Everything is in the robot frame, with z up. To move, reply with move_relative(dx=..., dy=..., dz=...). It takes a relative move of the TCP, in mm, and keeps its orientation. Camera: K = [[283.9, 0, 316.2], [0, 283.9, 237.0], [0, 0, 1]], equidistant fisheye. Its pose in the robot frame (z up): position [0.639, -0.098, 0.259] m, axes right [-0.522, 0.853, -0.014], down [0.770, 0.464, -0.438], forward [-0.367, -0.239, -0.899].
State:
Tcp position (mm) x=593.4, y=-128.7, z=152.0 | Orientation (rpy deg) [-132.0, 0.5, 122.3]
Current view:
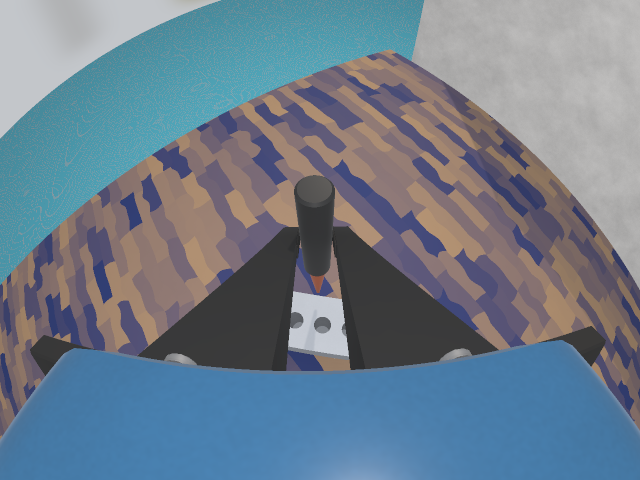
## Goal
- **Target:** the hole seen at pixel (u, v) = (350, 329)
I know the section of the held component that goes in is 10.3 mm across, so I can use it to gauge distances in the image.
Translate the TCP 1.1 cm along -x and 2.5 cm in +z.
move_relative(dx=-11.0, dy=0.0, dz=25.0)

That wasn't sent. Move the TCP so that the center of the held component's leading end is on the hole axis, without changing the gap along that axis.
move_relative(dx=9.1, dy=30.2, dz=0.0)
